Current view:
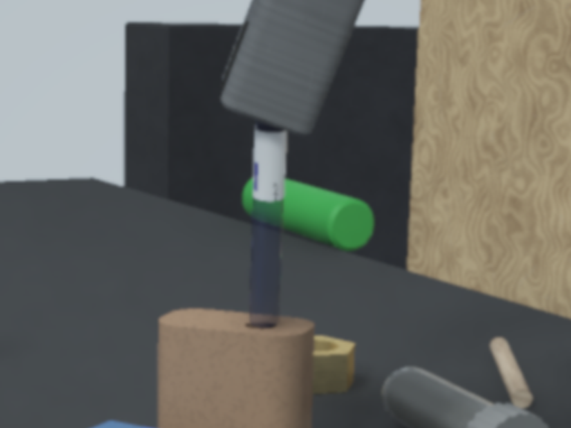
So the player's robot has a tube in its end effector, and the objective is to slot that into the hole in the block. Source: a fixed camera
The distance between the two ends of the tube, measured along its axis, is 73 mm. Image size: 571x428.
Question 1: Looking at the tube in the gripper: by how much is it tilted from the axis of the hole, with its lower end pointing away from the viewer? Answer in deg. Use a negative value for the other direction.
11

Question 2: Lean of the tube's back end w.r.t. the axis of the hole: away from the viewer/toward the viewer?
toward

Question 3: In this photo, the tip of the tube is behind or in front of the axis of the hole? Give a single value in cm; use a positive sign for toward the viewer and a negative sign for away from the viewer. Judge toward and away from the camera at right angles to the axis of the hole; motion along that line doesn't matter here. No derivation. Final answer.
0.07

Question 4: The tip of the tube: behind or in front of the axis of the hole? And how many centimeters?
0.07 cm in front

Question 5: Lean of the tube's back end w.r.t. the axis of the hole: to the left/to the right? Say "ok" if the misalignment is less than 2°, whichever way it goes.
ok

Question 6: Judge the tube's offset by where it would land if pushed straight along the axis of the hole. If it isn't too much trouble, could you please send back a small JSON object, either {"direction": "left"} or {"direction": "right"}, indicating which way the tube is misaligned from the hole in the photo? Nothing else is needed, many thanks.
{"direction": "right"}

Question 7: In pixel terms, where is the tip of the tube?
(263, 323)

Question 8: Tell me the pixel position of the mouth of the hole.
(260, 325)

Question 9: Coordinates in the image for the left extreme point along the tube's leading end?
(250, 322)

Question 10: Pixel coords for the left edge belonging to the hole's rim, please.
(244, 325)

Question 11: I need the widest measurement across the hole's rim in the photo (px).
32

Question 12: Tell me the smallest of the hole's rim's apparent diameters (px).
7

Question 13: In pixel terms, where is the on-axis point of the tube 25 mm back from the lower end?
(267, 236)

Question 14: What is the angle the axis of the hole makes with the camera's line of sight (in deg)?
77

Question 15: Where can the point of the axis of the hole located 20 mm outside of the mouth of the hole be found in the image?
(262, 252)

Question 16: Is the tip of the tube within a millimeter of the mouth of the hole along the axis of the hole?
yes

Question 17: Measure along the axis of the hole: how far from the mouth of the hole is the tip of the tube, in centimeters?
0.09 cm

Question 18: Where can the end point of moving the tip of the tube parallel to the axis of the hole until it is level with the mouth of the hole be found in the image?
(263, 326)
